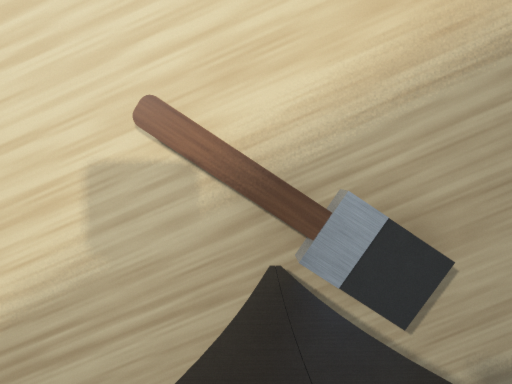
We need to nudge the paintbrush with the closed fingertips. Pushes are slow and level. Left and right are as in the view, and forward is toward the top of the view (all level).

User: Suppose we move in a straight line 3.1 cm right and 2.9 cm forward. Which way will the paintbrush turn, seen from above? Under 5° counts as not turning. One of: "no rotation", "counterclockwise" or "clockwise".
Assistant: counterclockwise

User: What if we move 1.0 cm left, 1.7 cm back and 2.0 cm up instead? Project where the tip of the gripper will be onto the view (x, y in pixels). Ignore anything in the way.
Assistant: [257, 325]

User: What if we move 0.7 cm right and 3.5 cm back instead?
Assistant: [287, 334]
